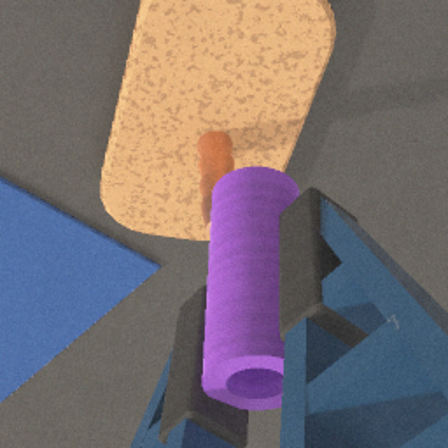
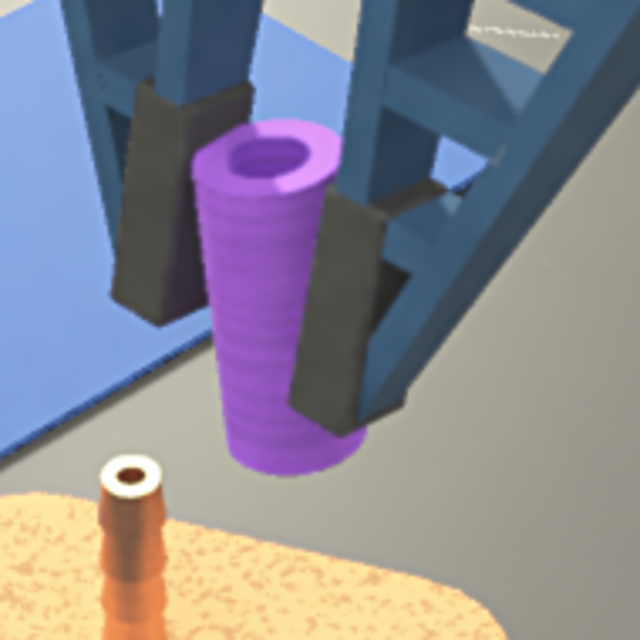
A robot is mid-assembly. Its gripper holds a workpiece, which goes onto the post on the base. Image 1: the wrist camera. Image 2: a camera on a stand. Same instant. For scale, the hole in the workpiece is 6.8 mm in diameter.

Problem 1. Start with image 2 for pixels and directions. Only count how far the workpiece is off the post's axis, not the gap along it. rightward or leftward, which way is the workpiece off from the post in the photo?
rightward
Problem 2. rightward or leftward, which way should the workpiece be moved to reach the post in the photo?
leftward
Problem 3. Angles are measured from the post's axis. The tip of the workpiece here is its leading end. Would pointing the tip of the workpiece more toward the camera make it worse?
Yes
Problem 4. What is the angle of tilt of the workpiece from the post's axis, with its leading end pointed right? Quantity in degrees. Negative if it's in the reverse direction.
6
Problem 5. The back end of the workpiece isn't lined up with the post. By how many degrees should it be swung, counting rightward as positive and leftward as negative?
+6°
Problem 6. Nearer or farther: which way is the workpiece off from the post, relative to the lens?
Nearer
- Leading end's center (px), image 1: (256, 194)
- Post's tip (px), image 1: (222, 228)
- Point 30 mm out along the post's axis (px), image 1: (238, 404)
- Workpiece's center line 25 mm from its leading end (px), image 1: (257, 368)
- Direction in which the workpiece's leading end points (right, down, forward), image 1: [-0.01, -0.65, 0.76]
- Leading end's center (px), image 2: (296, 437)
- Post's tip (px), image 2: (131, 475)
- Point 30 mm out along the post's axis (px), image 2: (124, 196)
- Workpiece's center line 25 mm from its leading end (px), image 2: (270, 177)
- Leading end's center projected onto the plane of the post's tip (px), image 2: (293, 514)
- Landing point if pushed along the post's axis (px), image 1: (249, 153)
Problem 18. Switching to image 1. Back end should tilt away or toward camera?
toward
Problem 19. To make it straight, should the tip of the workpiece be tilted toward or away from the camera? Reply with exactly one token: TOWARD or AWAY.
AWAY
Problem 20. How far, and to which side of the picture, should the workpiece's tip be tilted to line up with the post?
6° to the left
